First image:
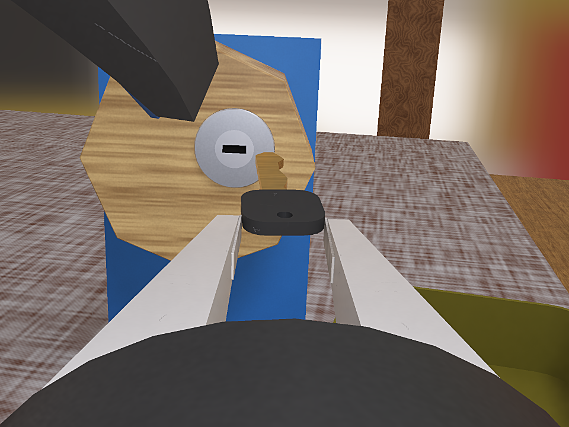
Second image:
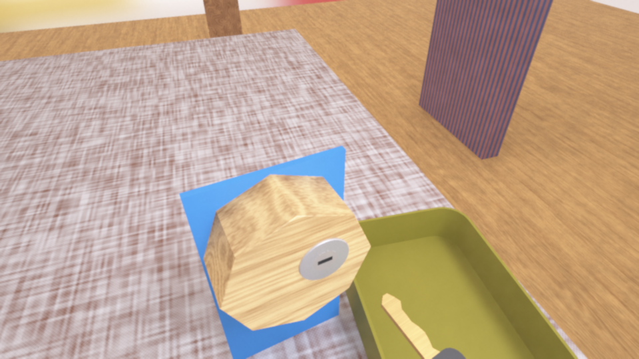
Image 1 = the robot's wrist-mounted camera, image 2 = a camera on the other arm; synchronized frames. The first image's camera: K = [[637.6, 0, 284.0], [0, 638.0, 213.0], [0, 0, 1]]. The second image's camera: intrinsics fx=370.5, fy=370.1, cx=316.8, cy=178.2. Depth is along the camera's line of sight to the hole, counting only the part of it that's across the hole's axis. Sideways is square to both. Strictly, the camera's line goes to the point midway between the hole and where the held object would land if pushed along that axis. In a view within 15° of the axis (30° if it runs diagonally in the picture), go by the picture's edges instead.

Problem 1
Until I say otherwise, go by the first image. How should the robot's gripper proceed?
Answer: Swing the gripped part's tail end 6 degrees left and 7 degrees up in the image, pivoting on its tip. Shift the gripped part 14 mm left and 5 mm down in the image. Then push it straight in.
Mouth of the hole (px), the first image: (234, 149)
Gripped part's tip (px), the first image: (268, 156)
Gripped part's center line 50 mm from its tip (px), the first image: (284, 221)
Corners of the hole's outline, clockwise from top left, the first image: (222, 144), (246, 145), (246, 153), (222, 152)
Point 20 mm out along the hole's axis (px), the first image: (230, 160)
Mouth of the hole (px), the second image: (325, 260)
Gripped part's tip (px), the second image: (384, 295)
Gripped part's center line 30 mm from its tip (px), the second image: (428, 350)
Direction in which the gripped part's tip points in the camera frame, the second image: [-0.54, -0.61, 0.58]
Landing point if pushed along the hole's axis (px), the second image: (347, 245)
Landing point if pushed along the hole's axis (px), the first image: (270, 136)
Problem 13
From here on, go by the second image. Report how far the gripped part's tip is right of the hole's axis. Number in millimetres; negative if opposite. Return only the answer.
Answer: 15
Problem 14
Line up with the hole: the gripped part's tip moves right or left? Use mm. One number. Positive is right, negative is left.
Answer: -15
